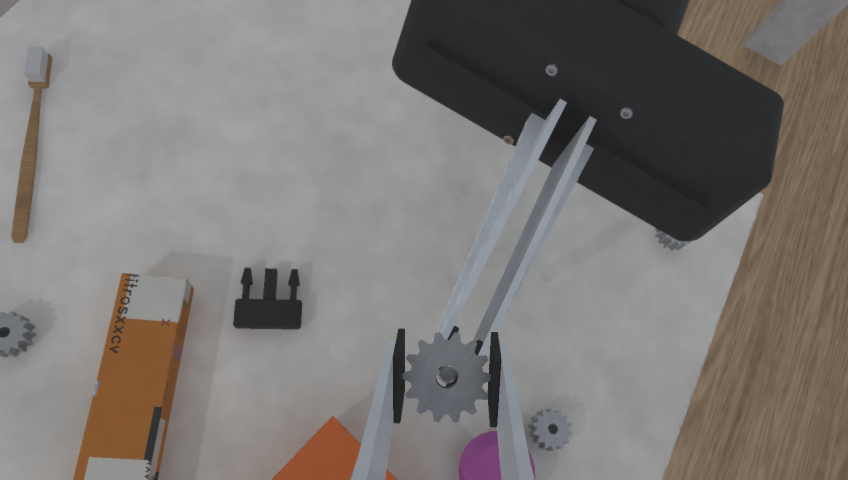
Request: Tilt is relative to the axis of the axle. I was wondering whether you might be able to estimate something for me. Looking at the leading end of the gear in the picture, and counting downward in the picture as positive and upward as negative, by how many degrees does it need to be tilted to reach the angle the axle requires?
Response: -4.7°

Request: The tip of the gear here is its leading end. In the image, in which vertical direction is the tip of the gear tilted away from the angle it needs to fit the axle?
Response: Down

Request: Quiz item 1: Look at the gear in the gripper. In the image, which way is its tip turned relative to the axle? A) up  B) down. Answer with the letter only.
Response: B
